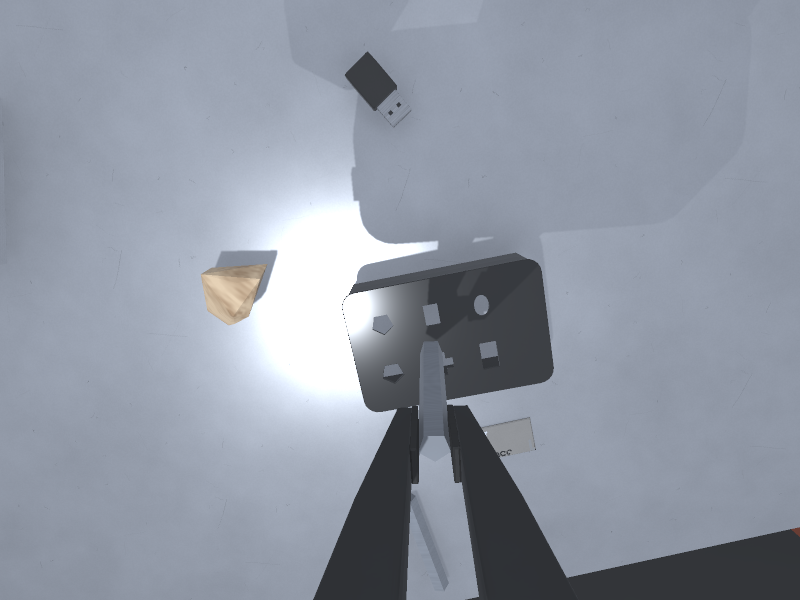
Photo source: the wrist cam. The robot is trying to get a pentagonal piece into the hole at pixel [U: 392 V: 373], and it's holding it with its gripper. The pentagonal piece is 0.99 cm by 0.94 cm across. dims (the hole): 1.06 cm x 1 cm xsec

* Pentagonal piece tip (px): (431, 350)
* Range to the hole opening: 22.3 cm
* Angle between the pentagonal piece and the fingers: 11°
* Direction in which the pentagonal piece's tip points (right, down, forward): [0.05, -0.33, 0.94]
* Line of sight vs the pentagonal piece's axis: 26°
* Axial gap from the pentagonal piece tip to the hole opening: 17 mm
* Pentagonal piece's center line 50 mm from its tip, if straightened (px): (441, 401)
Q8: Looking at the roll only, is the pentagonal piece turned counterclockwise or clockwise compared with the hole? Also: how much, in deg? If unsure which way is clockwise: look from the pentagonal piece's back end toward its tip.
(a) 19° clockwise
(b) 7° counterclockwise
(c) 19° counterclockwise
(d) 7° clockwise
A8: d
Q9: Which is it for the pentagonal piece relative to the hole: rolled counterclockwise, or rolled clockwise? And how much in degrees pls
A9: Clockwise, 7°
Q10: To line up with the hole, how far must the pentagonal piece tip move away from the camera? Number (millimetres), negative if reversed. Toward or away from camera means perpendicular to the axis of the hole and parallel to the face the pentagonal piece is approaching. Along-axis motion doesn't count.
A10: 17
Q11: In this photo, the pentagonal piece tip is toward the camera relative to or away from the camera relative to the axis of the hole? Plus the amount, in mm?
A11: Toward, 17 mm
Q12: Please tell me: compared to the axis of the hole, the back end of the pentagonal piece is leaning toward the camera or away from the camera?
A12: Away
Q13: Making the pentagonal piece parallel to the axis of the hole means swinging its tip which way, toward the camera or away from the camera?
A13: Away
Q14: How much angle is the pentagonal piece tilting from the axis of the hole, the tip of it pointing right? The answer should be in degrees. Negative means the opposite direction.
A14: 3
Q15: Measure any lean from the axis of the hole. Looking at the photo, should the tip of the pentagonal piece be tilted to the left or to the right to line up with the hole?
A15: To the left.
